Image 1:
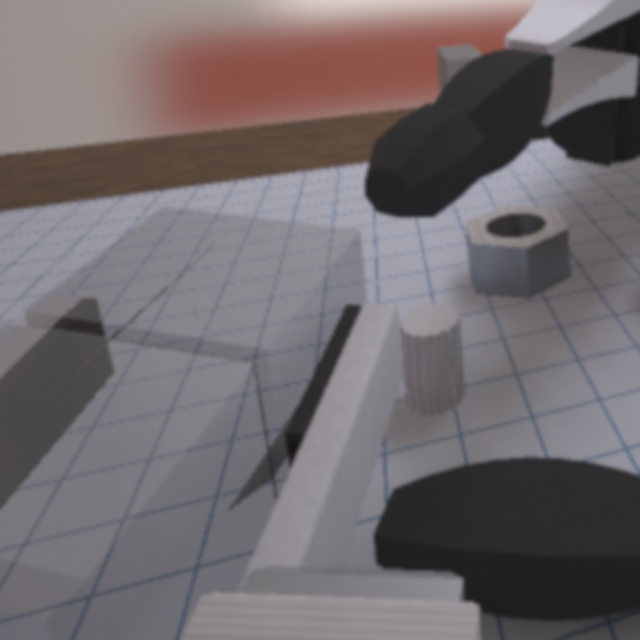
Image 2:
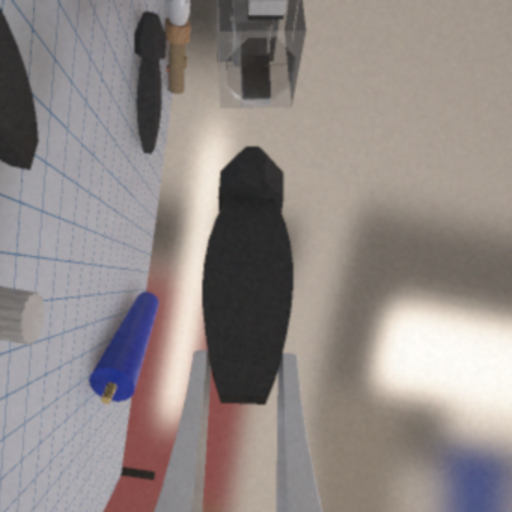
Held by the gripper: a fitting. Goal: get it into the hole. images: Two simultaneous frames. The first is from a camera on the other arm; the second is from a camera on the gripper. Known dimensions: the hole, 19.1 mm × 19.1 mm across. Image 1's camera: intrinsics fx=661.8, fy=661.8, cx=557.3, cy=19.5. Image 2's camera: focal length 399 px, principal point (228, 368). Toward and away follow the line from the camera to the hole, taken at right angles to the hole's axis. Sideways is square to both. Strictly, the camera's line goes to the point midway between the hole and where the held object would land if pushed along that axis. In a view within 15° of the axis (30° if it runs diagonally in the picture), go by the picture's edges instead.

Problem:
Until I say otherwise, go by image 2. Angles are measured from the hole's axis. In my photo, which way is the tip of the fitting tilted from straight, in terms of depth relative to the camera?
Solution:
Away from the camera
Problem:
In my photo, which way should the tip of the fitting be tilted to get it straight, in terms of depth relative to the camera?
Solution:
Toward the camera
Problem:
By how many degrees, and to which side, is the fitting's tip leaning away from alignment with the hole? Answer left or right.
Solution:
3.8 degrees, right
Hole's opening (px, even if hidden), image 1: (272, 307)
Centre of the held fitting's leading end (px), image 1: (386, 192)
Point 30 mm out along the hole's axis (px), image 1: (386, 172)
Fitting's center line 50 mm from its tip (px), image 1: (511, 96)
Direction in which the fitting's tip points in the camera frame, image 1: [-0.33, 0.19, -0.93]
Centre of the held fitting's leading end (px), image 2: (252, 158)
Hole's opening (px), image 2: (259, 73)
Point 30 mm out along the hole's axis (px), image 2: (265, 157)
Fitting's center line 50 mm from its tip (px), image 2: (246, 313)
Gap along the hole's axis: 30.0 mm
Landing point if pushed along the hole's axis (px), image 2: (247, 74)
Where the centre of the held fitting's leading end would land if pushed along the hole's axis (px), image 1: (273, 333)
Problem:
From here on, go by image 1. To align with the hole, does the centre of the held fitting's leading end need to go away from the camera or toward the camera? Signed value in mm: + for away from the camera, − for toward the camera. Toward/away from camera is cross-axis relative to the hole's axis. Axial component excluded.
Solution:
-3.0
